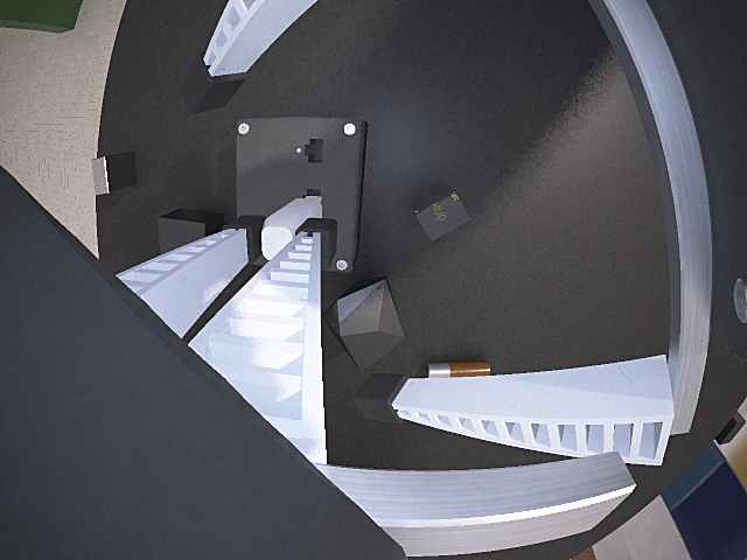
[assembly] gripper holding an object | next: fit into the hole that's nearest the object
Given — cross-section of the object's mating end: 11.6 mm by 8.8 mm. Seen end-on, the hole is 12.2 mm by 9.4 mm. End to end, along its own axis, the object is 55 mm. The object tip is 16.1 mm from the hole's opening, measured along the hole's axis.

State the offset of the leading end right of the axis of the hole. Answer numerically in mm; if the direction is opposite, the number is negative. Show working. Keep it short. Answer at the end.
Leading end at (314, 208), hole at (313, 200)
Gap along the axis ≈ 16.1 mm
Pushed straight in, it lands at (321, 202)
Its miss has a component of 7.3 px right
Scale that way ≈ 1.9 px/mm
Offset = 7.3 / 1.9 = 3.8 mm
=> 3.8
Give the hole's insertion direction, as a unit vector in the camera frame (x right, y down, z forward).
[0.04, -0.41, 0.91]
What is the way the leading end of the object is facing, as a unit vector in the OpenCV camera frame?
[0.04, -0.41, 0.91]
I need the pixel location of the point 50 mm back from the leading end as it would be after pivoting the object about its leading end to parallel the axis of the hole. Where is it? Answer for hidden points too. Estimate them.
(281, 239)
